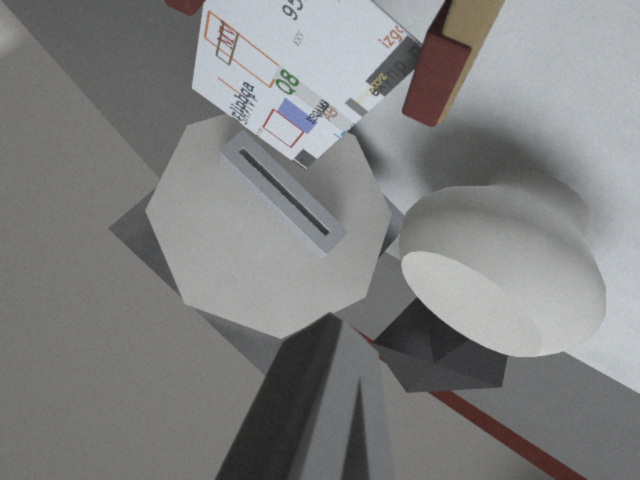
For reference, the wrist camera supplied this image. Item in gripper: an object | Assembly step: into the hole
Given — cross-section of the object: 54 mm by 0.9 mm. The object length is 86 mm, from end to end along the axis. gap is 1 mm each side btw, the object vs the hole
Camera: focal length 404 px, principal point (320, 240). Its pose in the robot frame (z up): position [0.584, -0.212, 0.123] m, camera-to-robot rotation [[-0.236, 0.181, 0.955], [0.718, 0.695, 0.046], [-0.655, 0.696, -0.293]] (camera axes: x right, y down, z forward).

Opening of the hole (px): (284, 191)
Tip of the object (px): (251, 129)
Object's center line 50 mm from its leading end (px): (286, 62)
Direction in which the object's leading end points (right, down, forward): [-0.36, 0.14, 0.92]
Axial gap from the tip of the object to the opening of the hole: 25.0 mm
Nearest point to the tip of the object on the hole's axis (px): (294, 173)
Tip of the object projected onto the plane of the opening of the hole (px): (247, 153)

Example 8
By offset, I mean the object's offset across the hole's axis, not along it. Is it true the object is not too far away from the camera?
No

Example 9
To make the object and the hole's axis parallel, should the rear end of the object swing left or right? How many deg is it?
Left, 8 degrees

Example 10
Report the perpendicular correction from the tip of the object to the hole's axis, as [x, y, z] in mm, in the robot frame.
[0.0, 24.7, 0.5]

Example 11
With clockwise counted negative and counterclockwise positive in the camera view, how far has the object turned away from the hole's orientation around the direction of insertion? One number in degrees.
+13°

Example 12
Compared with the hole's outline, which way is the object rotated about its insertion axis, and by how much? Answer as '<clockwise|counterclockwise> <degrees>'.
counterclockwise 13

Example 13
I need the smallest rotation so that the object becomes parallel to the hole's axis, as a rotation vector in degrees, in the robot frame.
[0, 4, 7]
